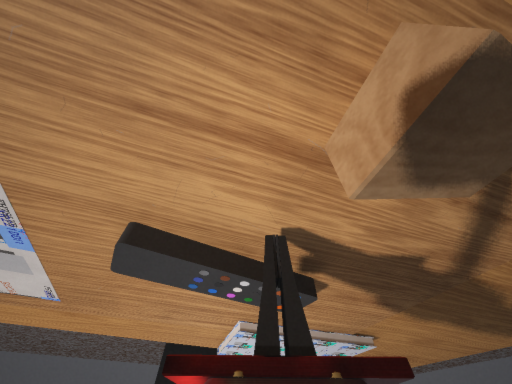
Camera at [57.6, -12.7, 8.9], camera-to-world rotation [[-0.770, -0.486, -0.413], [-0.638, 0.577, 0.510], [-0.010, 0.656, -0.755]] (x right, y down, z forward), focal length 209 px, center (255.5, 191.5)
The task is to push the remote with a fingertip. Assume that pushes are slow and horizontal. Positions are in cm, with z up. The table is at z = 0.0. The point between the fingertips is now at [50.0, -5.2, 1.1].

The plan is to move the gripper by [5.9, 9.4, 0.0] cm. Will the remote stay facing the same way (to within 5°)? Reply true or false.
false
